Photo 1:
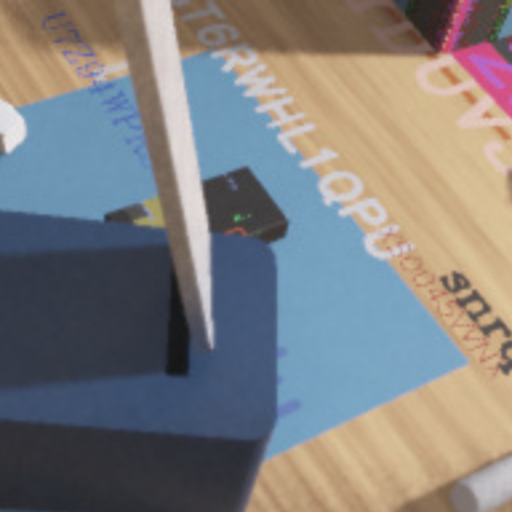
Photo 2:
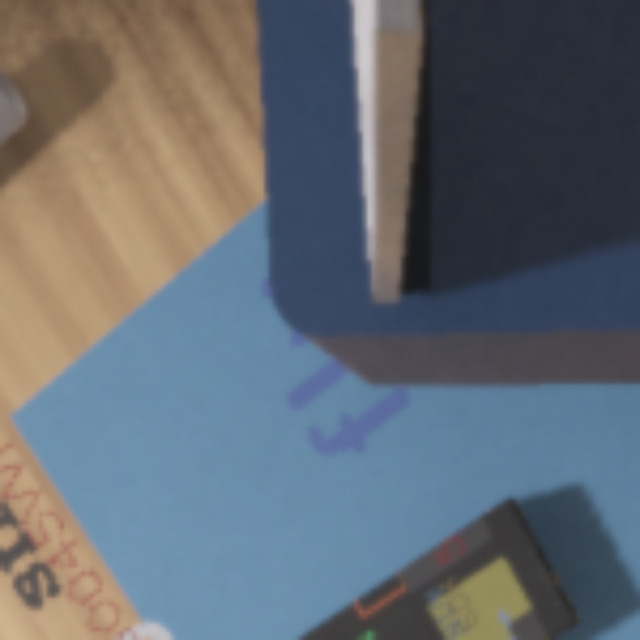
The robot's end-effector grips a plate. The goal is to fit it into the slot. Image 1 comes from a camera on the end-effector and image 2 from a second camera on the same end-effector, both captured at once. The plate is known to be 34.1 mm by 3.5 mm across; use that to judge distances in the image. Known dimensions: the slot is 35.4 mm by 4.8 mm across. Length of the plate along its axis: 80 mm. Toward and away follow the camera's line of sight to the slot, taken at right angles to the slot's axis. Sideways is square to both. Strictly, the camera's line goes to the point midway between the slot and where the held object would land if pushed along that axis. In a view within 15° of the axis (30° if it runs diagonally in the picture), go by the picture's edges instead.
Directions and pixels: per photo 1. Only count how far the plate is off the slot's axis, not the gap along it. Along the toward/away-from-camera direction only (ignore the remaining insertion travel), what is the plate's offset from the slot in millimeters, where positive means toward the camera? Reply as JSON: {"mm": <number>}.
{"mm": -2.7}
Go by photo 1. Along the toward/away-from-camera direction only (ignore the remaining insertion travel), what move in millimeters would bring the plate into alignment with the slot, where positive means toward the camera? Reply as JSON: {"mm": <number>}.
{"mm": 2.7}
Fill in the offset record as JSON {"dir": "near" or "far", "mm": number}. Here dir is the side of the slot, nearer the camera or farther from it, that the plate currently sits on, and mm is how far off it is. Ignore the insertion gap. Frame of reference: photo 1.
{"dir": "far", "mm": 2.7}
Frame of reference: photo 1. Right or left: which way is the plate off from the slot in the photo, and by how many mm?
Right, 4.3 mm
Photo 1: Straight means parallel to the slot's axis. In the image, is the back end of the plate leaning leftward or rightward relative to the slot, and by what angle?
Leftward, 15°
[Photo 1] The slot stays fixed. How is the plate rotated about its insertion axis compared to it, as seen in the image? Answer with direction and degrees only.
counterclockwise 3 degrees
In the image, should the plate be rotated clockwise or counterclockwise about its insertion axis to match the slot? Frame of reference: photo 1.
clockwise
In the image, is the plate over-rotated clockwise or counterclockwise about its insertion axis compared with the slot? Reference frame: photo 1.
counterclockwise
